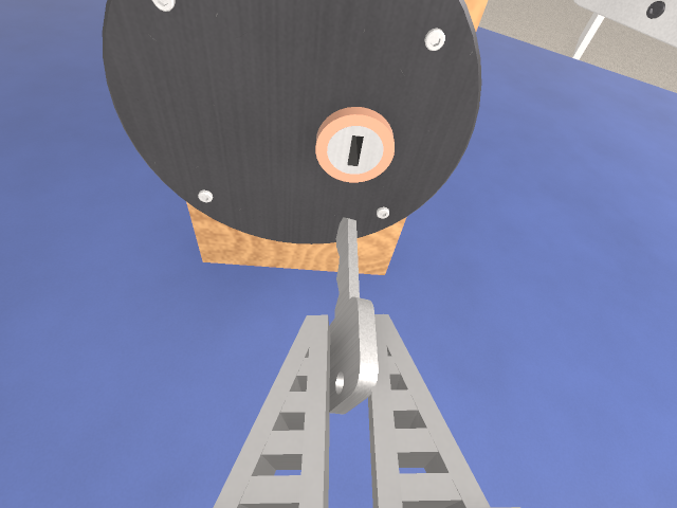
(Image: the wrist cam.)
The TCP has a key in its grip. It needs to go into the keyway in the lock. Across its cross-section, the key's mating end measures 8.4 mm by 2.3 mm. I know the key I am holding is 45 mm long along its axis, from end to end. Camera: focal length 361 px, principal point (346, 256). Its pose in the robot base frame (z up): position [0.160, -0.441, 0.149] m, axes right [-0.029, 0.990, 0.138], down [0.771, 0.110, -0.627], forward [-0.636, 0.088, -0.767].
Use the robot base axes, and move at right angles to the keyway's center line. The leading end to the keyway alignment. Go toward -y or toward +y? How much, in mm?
+y, 1 mm
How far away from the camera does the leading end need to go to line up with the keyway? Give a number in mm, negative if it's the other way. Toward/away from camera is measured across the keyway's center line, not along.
-12
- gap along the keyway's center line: 13 mm
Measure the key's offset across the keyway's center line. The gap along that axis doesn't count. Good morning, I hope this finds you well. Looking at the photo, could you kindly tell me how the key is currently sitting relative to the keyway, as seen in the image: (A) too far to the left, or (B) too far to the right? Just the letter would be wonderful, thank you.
A
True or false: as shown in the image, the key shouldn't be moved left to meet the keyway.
True
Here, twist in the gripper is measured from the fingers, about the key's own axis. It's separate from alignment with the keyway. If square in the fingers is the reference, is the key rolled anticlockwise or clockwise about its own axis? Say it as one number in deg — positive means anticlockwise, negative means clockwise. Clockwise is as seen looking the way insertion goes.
-23
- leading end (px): (345, 221)
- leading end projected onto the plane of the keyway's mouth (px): (344, 187)
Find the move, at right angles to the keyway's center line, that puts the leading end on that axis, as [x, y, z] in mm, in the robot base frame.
[0.0, 1.0, 12.2]
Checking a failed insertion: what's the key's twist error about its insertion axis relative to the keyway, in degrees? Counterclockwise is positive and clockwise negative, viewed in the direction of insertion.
-15°
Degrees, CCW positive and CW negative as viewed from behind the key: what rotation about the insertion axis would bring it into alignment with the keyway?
15°
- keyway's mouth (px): (355, 151)
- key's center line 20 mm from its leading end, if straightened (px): (346, 286)
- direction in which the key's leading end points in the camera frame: [-0.01, -0.78, 0.63]
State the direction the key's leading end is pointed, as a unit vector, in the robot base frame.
[-1.00, -0.04, 0.00]
